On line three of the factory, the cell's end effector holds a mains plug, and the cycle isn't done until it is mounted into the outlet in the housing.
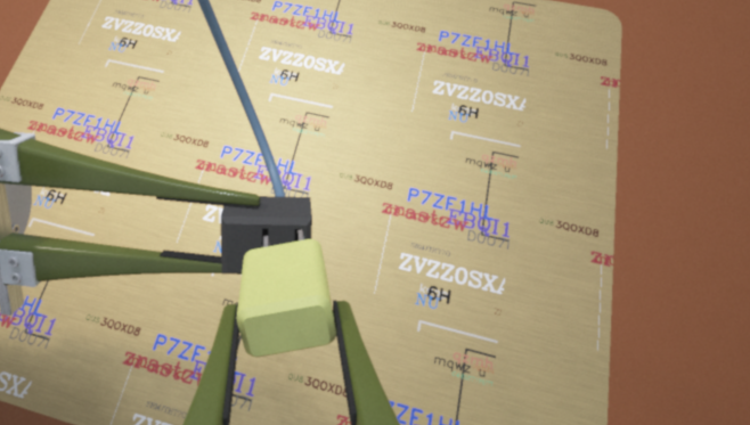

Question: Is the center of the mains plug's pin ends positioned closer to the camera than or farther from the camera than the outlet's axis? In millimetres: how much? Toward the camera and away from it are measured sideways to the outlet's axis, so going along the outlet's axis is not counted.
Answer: 4.0 mm closer
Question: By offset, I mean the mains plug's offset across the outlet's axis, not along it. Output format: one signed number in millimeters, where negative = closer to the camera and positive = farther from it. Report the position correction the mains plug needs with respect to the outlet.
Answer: 4.0
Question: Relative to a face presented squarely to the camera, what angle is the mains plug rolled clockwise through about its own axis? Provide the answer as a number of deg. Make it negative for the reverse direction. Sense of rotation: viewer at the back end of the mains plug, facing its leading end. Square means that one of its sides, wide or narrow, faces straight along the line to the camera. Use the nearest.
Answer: -10
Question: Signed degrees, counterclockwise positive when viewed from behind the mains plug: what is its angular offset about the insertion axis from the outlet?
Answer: +12
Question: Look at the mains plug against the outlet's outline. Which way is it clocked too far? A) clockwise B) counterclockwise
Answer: B
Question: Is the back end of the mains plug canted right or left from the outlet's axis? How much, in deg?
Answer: 1° right
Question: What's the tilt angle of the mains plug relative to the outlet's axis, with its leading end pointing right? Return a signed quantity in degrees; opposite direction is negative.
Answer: -1
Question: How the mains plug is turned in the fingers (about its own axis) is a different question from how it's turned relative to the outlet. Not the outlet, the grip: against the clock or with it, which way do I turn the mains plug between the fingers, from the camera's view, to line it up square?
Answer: with
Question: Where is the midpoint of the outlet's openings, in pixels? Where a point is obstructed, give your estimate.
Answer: (281, 236)
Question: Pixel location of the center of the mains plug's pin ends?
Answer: (284, 240)
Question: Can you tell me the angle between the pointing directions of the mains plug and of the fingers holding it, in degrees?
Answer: 0
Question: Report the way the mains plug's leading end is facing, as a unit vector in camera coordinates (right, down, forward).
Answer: [-0.03, -0.33, 0.94]
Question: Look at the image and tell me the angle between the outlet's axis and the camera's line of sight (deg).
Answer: 27
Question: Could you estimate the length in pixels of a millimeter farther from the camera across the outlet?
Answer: 2.3
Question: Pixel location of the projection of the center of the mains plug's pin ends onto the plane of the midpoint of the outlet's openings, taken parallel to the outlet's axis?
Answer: (285, 227)
